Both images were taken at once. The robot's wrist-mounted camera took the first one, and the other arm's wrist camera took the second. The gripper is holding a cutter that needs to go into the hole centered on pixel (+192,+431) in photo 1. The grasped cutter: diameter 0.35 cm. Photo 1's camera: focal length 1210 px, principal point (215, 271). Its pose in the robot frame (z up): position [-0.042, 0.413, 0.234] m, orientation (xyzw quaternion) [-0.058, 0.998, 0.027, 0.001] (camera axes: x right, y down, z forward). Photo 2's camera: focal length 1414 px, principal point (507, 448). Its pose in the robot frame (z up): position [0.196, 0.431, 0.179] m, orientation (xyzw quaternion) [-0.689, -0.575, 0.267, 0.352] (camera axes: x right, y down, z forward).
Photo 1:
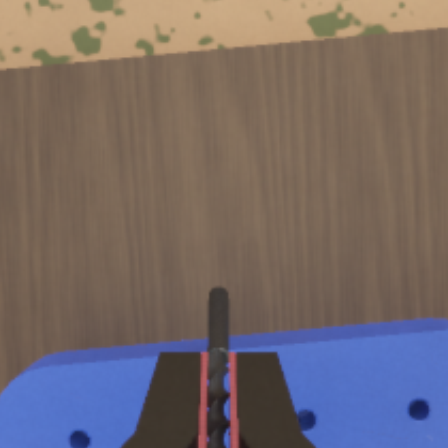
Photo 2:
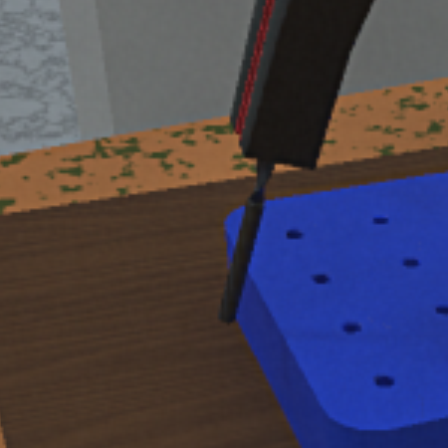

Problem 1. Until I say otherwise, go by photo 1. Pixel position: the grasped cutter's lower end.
(218, 295)

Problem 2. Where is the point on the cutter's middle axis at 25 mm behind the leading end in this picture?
(218, 355)

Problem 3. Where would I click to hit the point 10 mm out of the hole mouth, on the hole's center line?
(190, 442)

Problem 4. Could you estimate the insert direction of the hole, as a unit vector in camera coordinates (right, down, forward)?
[0.01, -0.05, 1.00]

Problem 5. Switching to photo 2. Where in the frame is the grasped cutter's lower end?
(225, 319)

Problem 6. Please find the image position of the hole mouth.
(351, 326)

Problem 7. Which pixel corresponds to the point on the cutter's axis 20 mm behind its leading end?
(249, 229)

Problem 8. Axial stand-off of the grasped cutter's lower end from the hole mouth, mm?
3 mm

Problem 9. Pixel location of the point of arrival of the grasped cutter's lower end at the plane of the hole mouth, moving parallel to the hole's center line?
(227, 331)

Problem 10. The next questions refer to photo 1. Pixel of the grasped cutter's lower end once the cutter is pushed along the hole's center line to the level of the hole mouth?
(218, 294)

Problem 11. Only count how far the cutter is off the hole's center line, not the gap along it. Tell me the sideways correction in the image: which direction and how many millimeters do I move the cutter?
Left, 5 mm

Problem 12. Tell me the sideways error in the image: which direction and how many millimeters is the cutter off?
Right, 5 mm

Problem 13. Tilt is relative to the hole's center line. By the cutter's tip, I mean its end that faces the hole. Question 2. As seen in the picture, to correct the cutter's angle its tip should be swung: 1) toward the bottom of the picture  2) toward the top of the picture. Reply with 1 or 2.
1

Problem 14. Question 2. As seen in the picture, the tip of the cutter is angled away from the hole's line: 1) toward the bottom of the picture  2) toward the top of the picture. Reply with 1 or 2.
2

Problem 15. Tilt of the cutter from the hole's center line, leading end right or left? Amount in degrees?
0°

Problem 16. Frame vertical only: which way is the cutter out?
Toward the top

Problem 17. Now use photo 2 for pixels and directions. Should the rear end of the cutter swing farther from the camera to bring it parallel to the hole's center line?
no

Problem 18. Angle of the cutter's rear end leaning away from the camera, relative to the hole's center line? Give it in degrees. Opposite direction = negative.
+3
